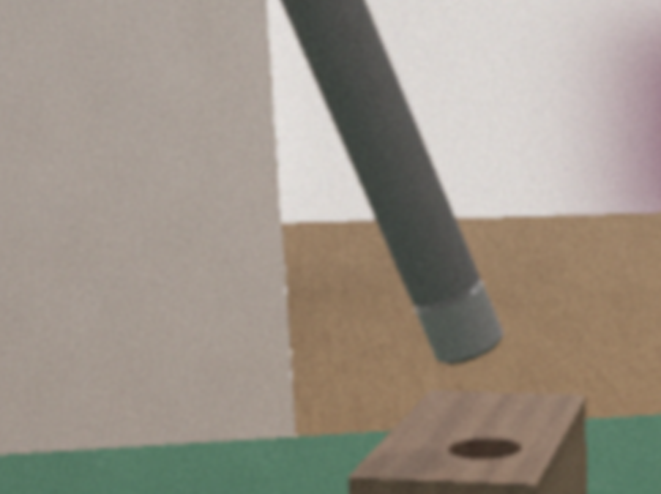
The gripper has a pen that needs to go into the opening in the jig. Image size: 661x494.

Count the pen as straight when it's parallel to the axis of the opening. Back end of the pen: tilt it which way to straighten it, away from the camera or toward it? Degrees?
Away from the camera, 5°
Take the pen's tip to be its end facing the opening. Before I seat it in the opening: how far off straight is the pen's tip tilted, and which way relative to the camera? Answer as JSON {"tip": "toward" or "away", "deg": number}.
{"tip": "away", "deg": 5}
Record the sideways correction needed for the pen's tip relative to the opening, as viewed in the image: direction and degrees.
Left, 20°
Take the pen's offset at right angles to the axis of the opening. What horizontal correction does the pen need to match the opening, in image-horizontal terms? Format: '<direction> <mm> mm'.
right 1.5 mm
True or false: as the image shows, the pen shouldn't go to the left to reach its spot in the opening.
True
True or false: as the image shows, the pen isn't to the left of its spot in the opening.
False
